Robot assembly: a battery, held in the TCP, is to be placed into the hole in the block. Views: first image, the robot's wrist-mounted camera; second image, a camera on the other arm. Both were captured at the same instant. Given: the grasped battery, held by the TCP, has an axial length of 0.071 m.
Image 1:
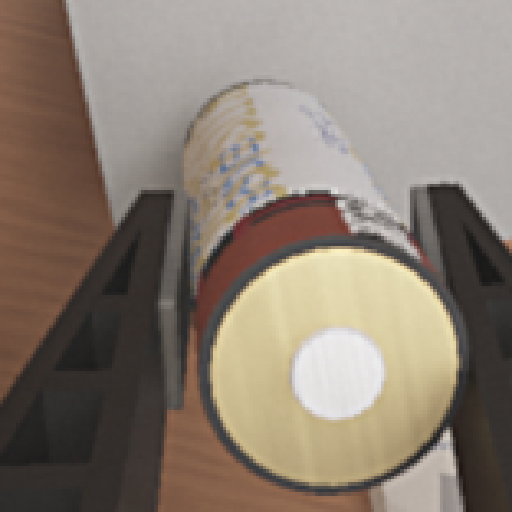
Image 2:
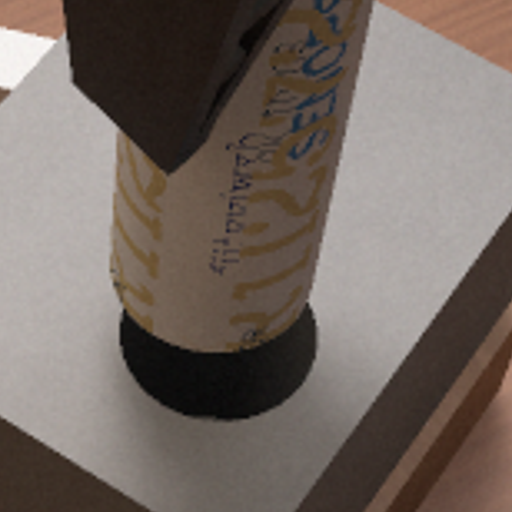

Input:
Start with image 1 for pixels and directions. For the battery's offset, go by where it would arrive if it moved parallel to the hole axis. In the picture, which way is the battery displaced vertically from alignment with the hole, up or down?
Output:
Up

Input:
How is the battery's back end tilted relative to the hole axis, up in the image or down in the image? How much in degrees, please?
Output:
Up, 1°
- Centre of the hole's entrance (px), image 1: (262, 157)
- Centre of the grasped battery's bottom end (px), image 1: (264, 162)
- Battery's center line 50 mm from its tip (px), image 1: (307, 286)
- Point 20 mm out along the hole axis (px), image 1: (266, 196)
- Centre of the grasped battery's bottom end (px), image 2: (211, 268)
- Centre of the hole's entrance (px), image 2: (218, 333)
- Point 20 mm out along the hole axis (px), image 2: (230, 230)
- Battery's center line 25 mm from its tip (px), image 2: (232, 111)
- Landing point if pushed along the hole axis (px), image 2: (206, 322)
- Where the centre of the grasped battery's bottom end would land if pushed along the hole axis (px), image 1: (262, 144)

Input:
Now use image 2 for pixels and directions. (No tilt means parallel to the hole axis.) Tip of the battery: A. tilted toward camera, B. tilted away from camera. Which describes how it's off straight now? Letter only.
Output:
A
